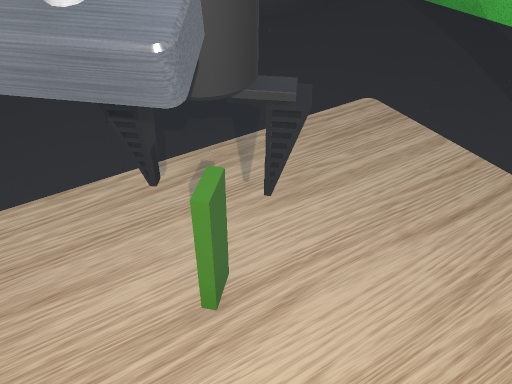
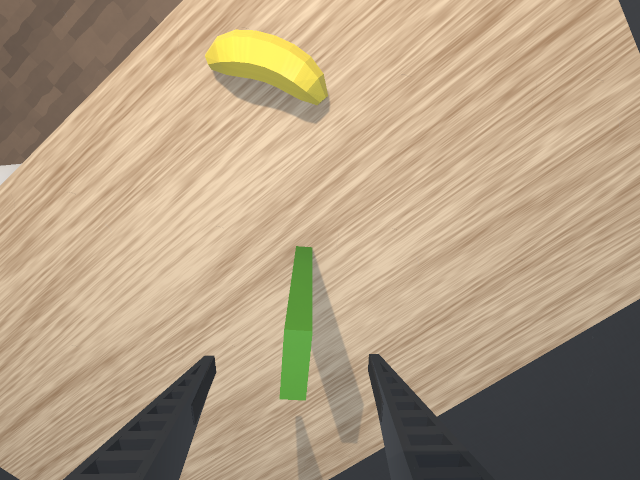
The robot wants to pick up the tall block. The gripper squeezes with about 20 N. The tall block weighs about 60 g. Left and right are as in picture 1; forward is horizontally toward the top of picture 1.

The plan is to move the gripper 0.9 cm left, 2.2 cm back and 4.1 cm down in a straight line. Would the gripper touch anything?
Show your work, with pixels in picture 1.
Path of the gripper's tip: (211, 186) to (199, 248)
Height above the table: 11.5 cm to 7.4 cm
Nothing is in the way.
Answer: No
